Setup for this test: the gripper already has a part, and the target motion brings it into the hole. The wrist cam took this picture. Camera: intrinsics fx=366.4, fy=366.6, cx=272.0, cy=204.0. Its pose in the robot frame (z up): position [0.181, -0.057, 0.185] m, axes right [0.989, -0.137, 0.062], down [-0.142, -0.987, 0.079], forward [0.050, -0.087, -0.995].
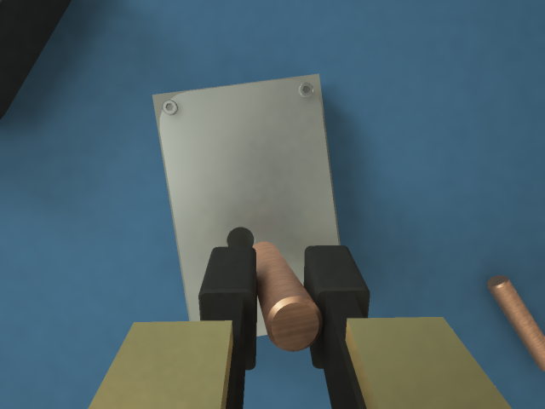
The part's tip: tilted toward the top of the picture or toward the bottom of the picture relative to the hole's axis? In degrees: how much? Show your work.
Tip at (263, 256)
50 mm back along its center line: (289, 312)
If it were straight, that would be at (273, 310)
The difference has a component of 1.9 px toward the bottom of the picture
At about 4.74 px/mm, that's 1.9 / 4.74 = 0.4 mm
Its rear end leans asin(0.4 / 50) = 0° that way
Final answer: 0°
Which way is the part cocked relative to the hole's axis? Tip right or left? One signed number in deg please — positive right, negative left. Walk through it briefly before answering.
Tip at (263, 256)
50 mm back along its center line: (289, 312)
If it were straight, that would be at (273, 310)
The difference has a component of 16.0 px right
At about 4.85 px/mm, that's 16.0 / 4.85 = 3.3 mm
Its rear end leans asin(3.3 / 50) = 4° that way, so its tip points left
Final answer: -4
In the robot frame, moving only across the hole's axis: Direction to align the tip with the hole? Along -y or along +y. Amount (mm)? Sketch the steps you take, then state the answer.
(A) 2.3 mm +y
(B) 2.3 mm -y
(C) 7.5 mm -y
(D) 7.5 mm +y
Move right ≈ -8.5 mm, along [0.99, -0.14, 0.00]
Move toward the bottom of the picture ≈ -1.1 mm, along [-0.14, -0.99, 0.00]
y: -8.5 × -0.14 + -1.1 × -0.99 = 2.3 mm
Final answer: A
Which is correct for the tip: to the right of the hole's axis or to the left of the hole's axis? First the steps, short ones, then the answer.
Tip at (263, 256), hole at (240, 240)
Gap along the axis ≈ 25.1 mm
Pushed straight in, it lands at (261, 243)
Its miss has a component of 20.9 px right
Scale that way ≈ 2.46 px/mm
Offset = 20.9 / 2.46 = 8.5 mm
Final answer: Right
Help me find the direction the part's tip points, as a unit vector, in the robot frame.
[-0.06, 0.02, -1.00]
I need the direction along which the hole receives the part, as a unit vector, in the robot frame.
[0.00, 0.00, -1.00]
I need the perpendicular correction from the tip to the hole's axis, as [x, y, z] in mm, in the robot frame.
[-8.3, 2.3, 0.0]
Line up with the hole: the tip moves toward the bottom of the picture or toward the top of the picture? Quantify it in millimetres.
Up, 1.1 mm
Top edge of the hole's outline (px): (240, 227)
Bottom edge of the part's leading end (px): (263, 269)
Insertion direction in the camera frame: [-0.06, -0.08, 0.99]
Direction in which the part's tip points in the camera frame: [-0.13, -0.09, 0.99]
